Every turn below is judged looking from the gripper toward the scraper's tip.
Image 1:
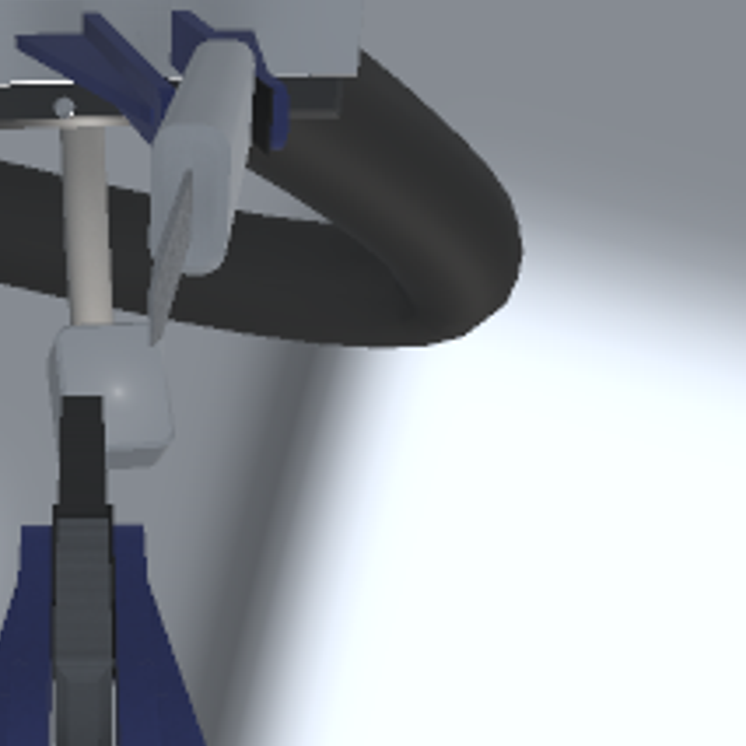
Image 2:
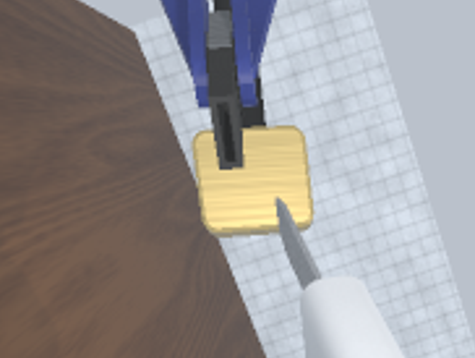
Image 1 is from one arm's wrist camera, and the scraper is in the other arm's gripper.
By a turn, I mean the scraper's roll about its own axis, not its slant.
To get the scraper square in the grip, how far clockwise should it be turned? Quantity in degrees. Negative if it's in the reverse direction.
0

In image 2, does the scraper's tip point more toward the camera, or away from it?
Away
